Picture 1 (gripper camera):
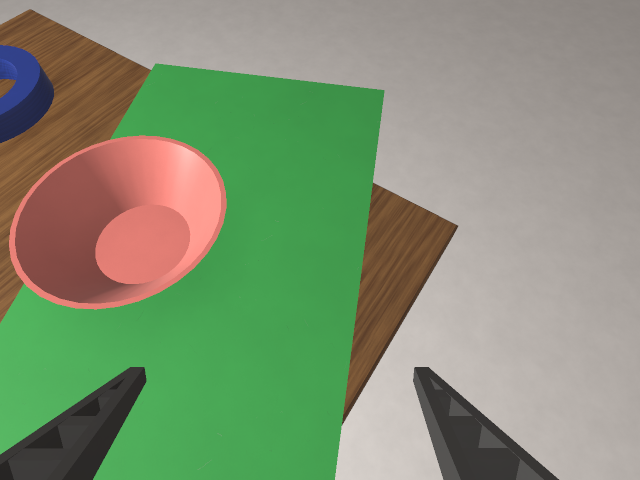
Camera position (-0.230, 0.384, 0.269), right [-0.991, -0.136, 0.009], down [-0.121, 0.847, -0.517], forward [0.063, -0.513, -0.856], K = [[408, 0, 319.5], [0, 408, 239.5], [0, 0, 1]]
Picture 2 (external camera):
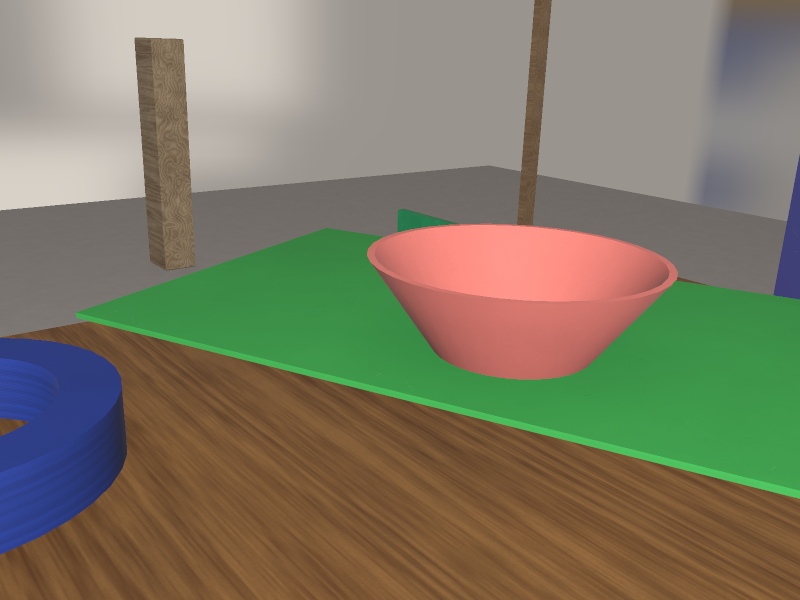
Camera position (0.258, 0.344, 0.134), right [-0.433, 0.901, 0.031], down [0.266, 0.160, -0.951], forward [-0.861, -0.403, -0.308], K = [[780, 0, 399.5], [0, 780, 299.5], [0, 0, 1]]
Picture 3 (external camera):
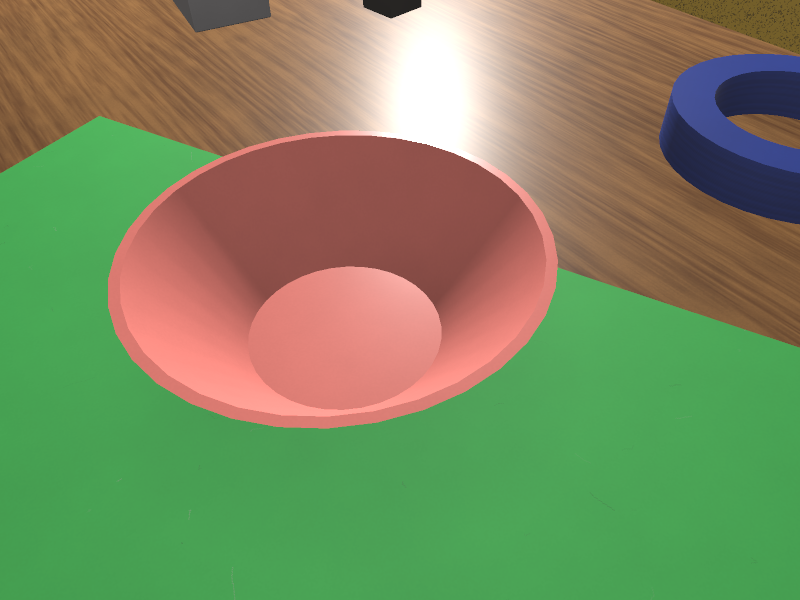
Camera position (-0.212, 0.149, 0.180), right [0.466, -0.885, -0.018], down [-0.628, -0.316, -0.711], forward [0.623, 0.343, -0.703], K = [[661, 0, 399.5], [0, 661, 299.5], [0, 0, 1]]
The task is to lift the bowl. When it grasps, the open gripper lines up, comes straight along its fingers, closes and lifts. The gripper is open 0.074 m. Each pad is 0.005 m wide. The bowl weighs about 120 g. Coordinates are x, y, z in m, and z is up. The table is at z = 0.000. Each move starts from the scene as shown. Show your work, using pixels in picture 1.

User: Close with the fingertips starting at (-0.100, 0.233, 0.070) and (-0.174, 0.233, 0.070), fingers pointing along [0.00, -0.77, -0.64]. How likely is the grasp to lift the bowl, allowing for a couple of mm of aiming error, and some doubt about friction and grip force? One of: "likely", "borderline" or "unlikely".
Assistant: Open fingertips: (144, 175) and (260, 188)
Their height above the table: 0.070 m
Way in: clear.
Between the pads: nothing. They close 0.032 m to the side of it.
Answer: unlikely

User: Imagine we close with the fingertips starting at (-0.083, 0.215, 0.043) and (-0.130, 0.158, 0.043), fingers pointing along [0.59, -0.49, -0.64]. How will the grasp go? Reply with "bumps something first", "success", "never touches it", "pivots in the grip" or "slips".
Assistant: Open fingertips: (143, 177) and (228, 127)
Their height above the table: 0.043 m
Way in: clear.
The fingers overlap it by 0.005 m from their tips.
Width at the pads: 0.007 m
Once gripped, the pads press on it about 20° from head-on.
Weight: about 120 g
Center of mass: (135, 231)
That's more twist than the pads can resist.
Answer: pivots in the grip
